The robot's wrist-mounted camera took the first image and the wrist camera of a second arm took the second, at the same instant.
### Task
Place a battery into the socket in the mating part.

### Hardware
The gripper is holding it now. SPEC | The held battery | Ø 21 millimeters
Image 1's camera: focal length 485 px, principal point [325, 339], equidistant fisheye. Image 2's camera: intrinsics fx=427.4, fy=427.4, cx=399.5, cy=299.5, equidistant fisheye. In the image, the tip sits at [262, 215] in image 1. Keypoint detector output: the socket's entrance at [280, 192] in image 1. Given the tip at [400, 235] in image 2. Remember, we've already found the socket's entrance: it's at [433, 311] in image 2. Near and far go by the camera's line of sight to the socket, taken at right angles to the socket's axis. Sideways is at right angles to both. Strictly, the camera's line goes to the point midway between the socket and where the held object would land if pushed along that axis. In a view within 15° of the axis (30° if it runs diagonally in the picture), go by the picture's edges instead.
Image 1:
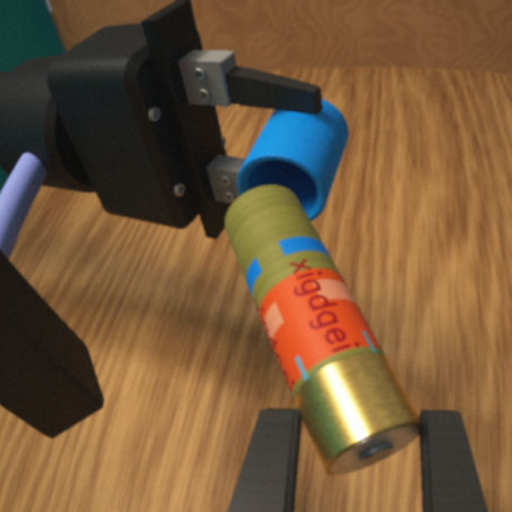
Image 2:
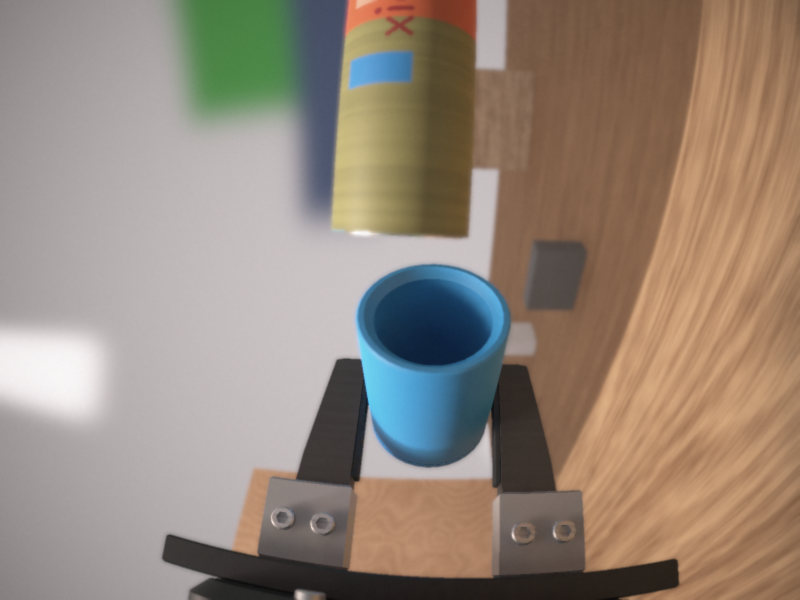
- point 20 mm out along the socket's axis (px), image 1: [260, 239]
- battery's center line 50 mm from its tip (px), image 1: [335, 367]
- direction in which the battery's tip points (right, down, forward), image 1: [-0.38, -0.79, 0.49]
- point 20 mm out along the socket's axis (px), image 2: [436, 215]
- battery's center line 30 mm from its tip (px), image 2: [410, 51]
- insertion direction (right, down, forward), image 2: [0.03, 0.72, 0.69]
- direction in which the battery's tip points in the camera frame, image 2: [-0.05, 0.99, 0.16]
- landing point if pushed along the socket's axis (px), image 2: [402, 309]
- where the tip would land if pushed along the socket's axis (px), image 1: [278, 178]

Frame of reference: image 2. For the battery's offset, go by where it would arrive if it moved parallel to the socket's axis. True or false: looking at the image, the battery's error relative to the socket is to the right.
False

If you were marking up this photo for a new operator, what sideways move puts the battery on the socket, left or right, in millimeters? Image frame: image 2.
Right, 5.5 mm

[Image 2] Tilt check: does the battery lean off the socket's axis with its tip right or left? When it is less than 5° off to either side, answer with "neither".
neither

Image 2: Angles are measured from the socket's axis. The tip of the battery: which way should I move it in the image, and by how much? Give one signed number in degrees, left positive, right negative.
-3.7°

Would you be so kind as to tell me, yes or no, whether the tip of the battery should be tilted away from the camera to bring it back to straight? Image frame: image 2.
Yes

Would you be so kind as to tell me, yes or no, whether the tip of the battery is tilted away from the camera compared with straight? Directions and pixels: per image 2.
No
